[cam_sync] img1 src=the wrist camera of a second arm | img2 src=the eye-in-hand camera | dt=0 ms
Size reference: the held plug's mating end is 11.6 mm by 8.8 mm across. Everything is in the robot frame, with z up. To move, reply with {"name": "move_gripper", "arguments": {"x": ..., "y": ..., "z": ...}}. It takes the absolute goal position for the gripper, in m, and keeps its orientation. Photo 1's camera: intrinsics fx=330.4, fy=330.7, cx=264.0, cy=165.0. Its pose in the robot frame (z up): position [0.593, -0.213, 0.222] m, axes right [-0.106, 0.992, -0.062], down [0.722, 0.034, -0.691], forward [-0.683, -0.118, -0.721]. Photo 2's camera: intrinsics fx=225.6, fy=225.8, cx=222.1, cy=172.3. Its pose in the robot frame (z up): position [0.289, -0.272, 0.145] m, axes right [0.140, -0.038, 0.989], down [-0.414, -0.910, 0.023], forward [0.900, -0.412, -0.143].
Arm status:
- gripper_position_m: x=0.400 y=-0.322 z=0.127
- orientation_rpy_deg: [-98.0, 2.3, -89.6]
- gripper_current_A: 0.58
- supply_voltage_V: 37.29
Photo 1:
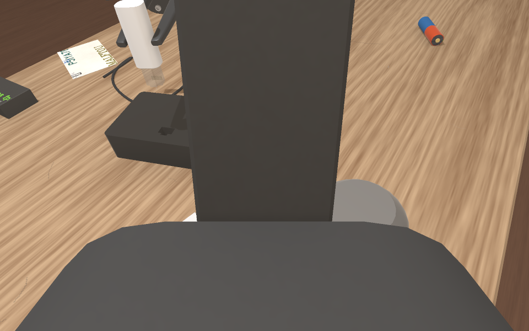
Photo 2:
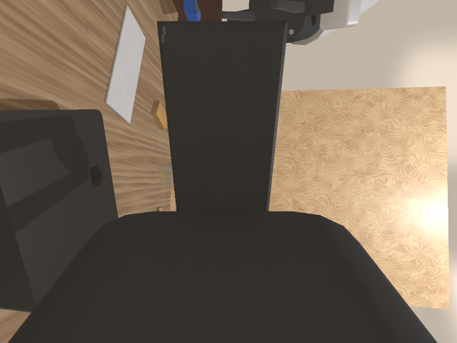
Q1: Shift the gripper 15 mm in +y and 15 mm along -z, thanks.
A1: {"name": "move_gripper", "arguments": {"x": 0.400, "y": -0.307, "z": 0.112}}
